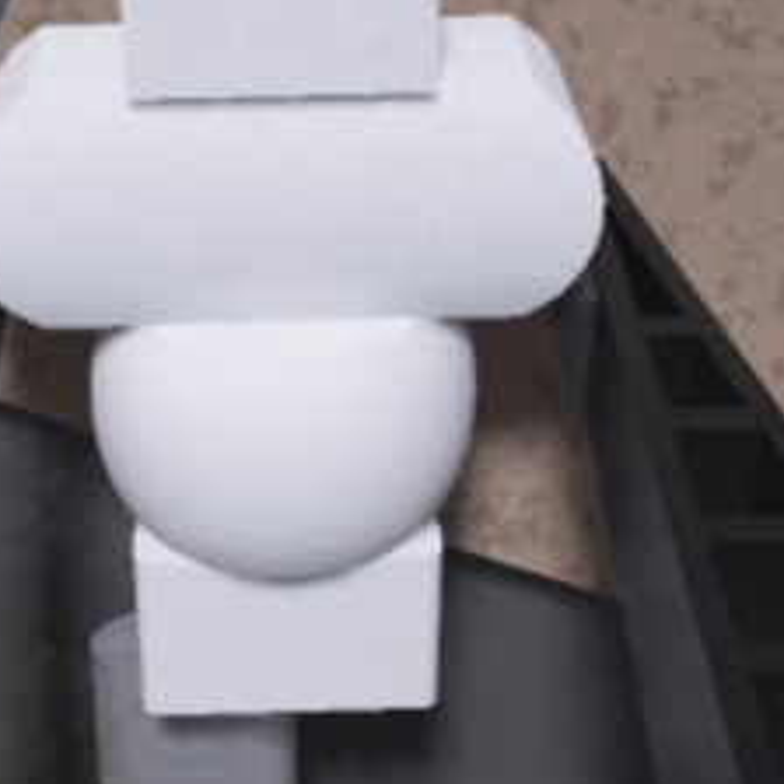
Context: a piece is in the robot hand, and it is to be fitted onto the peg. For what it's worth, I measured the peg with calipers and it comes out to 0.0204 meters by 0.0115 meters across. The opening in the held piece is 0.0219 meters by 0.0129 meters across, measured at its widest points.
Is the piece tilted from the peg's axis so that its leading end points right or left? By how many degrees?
0°
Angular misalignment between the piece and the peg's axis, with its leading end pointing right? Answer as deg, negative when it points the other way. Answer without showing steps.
0
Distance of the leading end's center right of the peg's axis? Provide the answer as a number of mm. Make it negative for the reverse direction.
+9.5
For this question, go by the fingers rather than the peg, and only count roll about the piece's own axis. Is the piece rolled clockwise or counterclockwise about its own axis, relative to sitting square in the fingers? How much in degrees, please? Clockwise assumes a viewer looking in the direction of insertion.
2° counterclockwise
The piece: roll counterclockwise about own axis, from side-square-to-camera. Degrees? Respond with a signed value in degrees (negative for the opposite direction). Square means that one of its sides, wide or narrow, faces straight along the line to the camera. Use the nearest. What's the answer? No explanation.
+1
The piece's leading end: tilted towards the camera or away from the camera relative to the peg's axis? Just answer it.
Away
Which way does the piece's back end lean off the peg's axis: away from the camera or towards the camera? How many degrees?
6° towards
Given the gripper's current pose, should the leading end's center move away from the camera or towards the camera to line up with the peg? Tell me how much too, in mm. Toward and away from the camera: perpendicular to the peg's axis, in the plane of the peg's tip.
4.7 mm away
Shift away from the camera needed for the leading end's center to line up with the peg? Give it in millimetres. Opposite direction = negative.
+4.7
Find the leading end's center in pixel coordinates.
(287, 641)
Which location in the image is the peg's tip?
(192, 639)
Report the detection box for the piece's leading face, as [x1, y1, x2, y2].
[142, 571, 437, 717]
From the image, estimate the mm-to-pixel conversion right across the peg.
9.9
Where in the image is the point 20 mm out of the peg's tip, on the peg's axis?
(184, 467)
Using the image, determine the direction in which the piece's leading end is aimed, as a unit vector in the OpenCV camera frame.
[0.01, 0.90, 0.43]
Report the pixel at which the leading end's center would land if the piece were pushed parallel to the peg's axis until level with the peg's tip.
(288, 665)
